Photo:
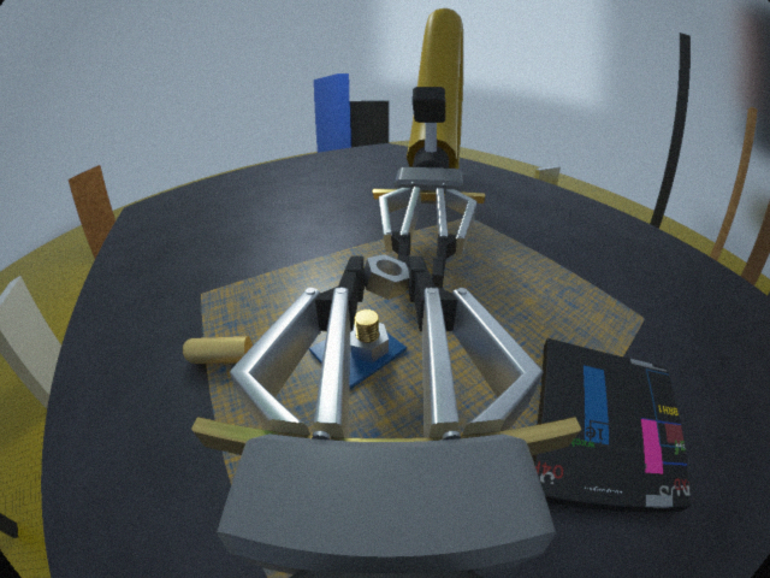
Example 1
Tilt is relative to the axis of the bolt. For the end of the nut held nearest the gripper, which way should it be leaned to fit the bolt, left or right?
left
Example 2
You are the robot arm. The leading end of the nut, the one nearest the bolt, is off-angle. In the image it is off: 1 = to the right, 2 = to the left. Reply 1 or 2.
2
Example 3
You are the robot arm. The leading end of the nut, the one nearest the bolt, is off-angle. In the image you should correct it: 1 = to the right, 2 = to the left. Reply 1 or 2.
1
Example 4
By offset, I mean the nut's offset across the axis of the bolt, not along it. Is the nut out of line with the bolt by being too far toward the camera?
No
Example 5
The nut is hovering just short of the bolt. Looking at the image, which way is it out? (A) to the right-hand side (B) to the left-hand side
A
